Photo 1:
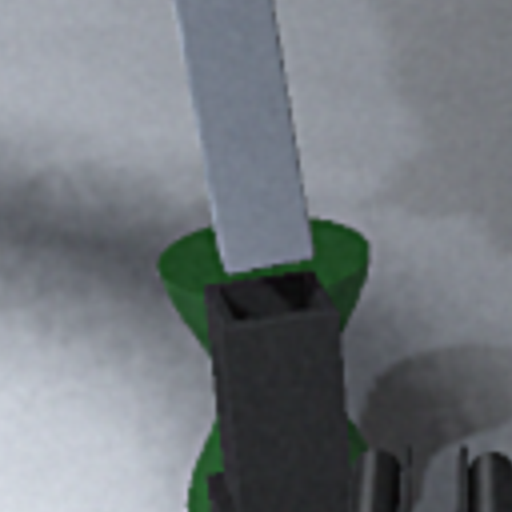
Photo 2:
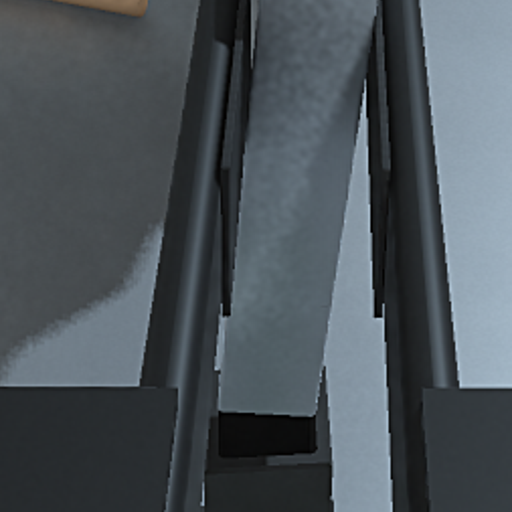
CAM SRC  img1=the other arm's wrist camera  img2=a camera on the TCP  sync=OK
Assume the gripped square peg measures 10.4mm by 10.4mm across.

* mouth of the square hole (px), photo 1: (269, 296)
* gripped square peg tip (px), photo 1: (265, 250)
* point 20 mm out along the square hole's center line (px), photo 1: (255, 138)
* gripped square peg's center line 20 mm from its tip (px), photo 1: (237, 91)
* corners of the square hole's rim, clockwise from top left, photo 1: (217, 286), (303, 273), (323, 306), (234, 321)
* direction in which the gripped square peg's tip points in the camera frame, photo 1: [0.08, 0.88, 0.47]
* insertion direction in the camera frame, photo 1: [0.02, 0.91, 0.42]
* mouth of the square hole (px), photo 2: (267, 415)
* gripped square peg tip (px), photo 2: (268, 377)
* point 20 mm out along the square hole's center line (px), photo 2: (269, 286)
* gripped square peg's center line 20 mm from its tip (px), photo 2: (285, 238)
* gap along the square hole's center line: 6.1 mm
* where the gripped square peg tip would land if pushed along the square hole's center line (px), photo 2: (267, 414)
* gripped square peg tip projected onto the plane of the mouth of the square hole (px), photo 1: (269, 296)
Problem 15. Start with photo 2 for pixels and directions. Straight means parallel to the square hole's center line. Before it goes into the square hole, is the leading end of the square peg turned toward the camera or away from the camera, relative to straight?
toward
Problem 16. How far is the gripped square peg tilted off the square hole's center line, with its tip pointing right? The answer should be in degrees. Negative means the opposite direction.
-4
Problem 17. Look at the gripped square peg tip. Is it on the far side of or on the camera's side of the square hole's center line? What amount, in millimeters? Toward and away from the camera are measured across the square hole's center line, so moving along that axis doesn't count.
0.0 mm
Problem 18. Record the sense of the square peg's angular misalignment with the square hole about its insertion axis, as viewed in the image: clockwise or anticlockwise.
clockwise
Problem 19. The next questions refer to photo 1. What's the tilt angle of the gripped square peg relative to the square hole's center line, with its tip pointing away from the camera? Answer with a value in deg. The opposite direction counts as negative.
2
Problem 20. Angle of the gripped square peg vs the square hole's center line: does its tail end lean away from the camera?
no
